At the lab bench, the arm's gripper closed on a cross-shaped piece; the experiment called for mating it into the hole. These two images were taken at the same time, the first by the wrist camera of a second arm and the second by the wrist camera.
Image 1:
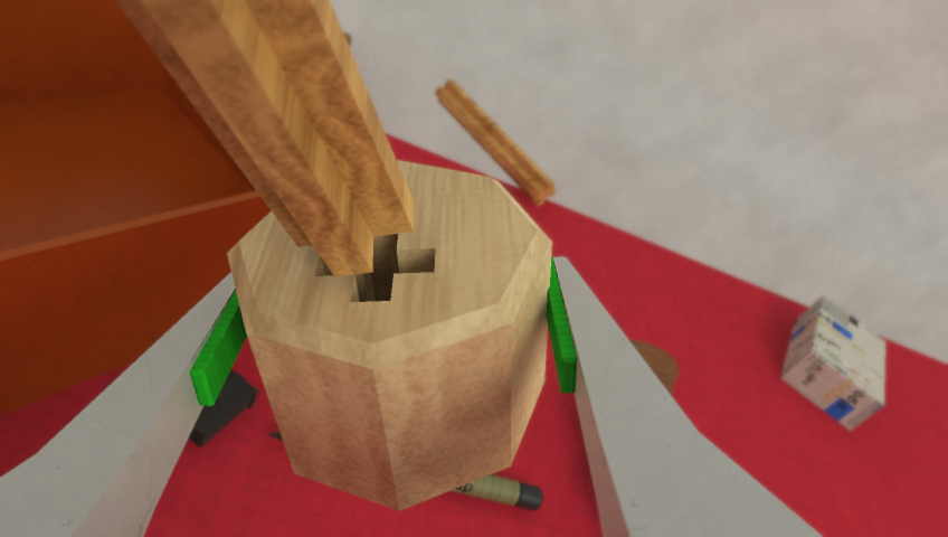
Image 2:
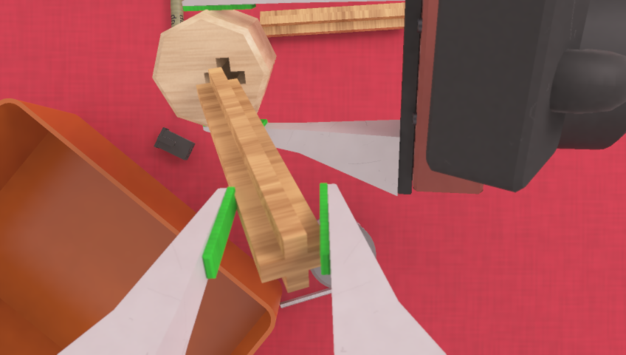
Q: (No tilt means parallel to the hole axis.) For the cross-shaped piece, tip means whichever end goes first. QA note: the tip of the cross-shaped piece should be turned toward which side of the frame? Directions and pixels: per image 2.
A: Right
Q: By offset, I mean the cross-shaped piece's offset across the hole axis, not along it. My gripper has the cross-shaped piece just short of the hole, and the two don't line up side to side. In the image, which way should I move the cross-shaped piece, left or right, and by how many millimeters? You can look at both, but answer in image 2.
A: Right, 2.2 mm
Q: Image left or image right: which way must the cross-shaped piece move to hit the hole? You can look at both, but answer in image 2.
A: Image right
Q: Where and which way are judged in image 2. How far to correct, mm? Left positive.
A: -2.2 mm
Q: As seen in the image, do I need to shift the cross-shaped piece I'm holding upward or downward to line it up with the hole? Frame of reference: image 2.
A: upward
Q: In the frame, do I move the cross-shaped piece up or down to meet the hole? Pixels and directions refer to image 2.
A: up
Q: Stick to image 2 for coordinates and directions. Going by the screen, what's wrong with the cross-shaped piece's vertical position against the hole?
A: It's low
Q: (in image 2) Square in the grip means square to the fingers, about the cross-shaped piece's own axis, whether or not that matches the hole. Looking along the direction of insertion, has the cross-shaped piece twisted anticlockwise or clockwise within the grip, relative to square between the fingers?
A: clockwise
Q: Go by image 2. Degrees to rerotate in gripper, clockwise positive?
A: -2°
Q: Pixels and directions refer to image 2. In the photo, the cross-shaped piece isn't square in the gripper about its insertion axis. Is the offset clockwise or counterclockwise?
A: Clockwise
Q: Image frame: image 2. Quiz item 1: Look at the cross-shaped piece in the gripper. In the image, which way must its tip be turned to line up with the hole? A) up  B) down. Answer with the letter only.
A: B
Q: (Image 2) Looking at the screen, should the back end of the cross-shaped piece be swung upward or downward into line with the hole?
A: upward
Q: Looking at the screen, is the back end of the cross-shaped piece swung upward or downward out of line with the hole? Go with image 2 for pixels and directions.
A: downward
